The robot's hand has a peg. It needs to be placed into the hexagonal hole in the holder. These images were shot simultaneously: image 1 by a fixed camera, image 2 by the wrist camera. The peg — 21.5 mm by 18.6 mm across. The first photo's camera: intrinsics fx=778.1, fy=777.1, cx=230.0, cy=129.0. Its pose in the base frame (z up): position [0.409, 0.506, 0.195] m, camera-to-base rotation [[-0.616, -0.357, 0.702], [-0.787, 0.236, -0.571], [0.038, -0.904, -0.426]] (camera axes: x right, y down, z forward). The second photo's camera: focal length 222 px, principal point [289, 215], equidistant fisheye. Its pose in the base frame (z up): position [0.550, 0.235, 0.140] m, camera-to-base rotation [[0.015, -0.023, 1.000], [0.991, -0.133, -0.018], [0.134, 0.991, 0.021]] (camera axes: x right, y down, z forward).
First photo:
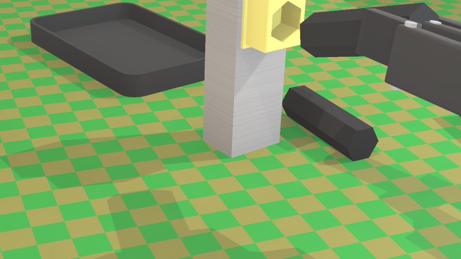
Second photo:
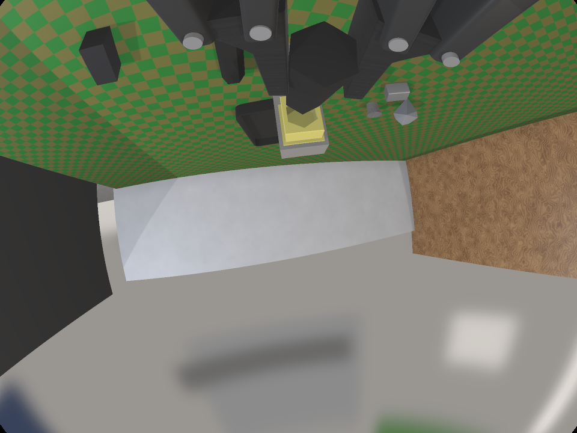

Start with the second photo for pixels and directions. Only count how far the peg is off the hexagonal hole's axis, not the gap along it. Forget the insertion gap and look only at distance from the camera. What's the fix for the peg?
Move it toward the camera.

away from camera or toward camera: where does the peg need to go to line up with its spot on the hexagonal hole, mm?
toward camera, 0.8 mm

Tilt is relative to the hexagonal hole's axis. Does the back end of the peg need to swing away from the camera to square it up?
Yes

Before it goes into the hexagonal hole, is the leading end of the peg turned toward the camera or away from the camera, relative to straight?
away

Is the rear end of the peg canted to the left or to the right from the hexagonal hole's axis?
Right

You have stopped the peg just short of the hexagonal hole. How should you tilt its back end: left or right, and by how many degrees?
Left, 4°

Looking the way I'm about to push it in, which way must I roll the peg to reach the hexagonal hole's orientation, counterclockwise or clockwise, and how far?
Counterclockwise, 8°.

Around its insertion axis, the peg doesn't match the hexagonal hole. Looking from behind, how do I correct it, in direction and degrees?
Counter-clockwise by 8°
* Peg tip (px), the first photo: [314, 35]
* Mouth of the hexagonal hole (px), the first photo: [286, 22]
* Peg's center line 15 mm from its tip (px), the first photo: [336, 33]
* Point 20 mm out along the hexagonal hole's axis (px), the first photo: [314, 33]
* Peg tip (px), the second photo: [302, 96]
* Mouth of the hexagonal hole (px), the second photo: [301, 112]
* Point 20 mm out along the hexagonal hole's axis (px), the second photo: [303, 97]
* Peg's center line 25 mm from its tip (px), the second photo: [307, 85]
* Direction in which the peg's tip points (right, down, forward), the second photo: [-0.03, -0.33, 0.94]
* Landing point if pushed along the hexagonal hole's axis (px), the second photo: [301, 111]
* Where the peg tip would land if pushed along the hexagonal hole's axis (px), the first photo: [286, 24]

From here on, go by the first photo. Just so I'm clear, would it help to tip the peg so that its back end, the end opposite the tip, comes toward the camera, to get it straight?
No

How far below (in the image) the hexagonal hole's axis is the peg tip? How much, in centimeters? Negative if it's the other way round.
0.07

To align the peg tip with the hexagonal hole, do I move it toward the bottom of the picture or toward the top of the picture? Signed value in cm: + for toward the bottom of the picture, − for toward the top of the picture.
-0.07
